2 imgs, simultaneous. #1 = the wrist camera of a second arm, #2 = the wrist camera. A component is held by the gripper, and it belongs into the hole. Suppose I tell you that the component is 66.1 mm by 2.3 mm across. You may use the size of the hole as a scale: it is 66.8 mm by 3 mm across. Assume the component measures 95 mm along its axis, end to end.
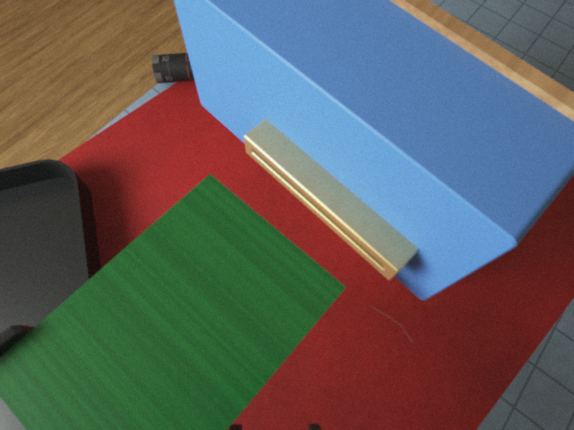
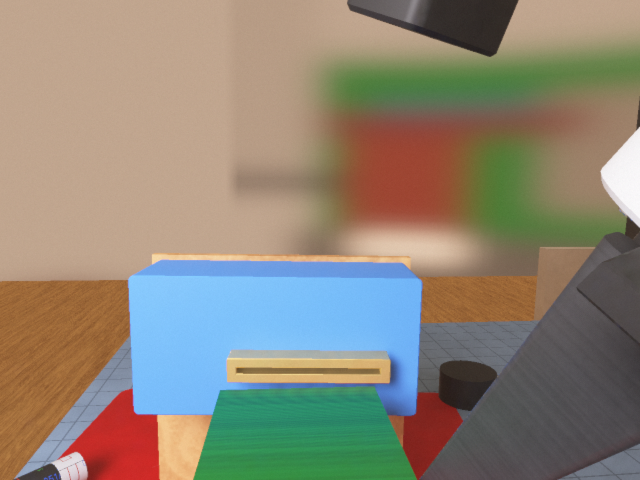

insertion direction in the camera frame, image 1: [0.71, -0.64, 0.30]
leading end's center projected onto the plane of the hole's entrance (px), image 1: x=304, y=200
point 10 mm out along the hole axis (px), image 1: x=294, y=223
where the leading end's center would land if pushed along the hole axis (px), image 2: x=299, y=375
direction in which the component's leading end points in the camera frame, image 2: [-0.09, -0.13, 0.99]
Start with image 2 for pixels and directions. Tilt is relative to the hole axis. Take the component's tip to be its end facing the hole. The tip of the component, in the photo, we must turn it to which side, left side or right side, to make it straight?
right
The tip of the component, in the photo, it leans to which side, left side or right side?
left
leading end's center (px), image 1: x=274, y=228
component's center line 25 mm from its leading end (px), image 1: x=225, y=277
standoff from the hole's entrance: 16 mm
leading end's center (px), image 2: x=298, y=390
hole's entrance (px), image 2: x=308, y=371
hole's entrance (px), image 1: x=313, y=205
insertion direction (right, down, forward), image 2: [-0.02, -0.15, 0.99]
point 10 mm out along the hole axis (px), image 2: x=308, y=380
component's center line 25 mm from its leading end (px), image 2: x=300, y=417
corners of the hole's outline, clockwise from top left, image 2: x=236, y=367, x=381, y=368, x=381, y=374, x=236, y=373
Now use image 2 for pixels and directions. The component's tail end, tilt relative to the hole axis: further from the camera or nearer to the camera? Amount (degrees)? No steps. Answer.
nearer, 1.2°
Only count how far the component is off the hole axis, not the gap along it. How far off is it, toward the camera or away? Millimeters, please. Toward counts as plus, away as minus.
-2 mm
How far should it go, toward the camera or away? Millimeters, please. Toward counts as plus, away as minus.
+2 mm
